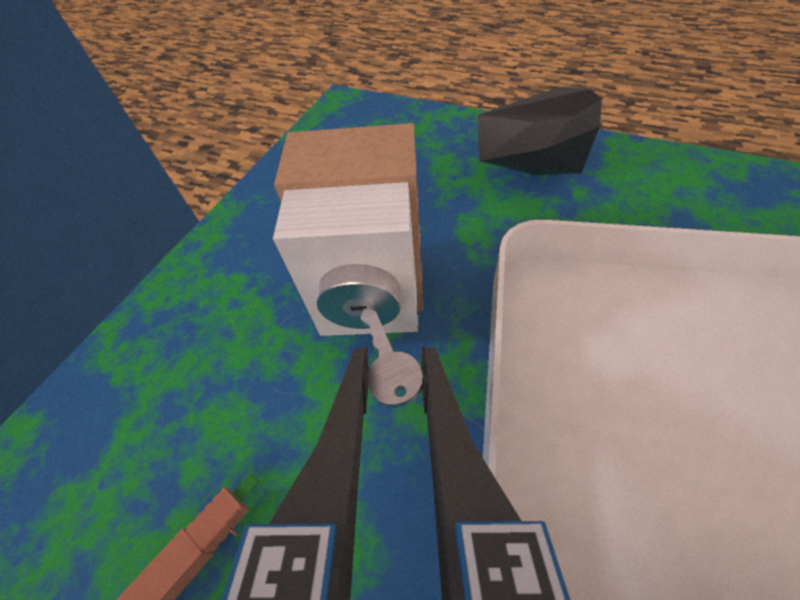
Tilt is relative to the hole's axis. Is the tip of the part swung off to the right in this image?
No.
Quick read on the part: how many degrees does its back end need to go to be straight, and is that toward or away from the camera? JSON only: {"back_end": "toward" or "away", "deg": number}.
{"back_end": "away", "deg": 6}
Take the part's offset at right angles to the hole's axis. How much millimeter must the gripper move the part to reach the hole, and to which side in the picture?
3 mm to the left
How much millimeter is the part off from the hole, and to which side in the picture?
3 mm to the right
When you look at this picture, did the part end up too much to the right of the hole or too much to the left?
right
